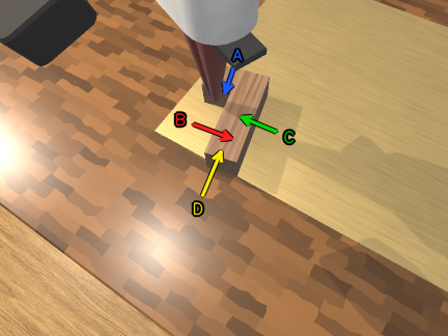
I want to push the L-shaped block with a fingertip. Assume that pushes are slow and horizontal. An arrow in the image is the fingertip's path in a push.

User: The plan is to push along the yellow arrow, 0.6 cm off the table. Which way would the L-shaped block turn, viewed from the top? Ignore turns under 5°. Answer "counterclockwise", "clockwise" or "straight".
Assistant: straight
